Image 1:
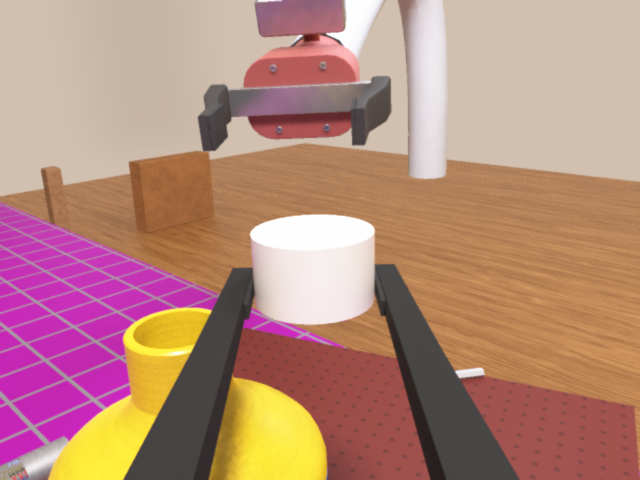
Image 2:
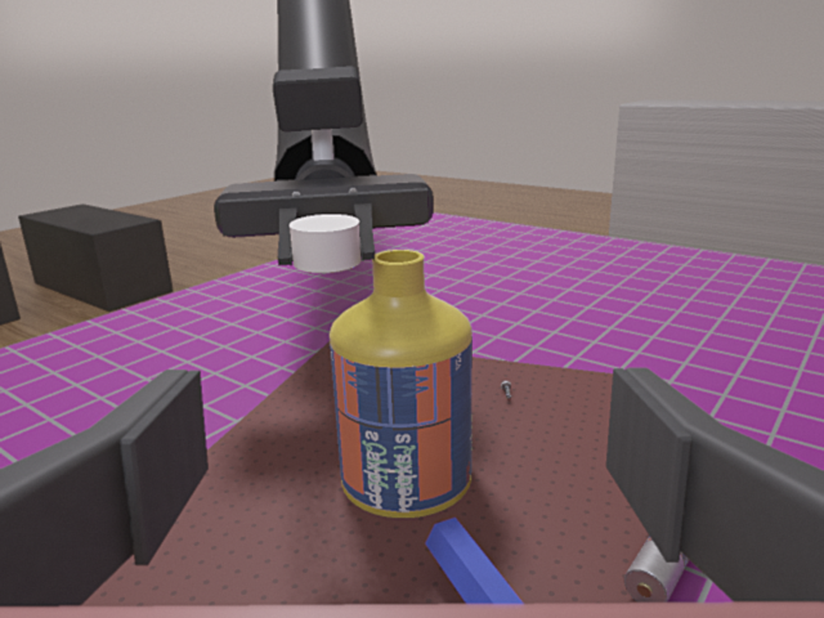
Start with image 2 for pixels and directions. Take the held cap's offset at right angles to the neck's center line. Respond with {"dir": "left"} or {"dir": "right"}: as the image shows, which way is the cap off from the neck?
{"dir": "left"}
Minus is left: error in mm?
-34.0 mm
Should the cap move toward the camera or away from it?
away
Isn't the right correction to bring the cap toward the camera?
No
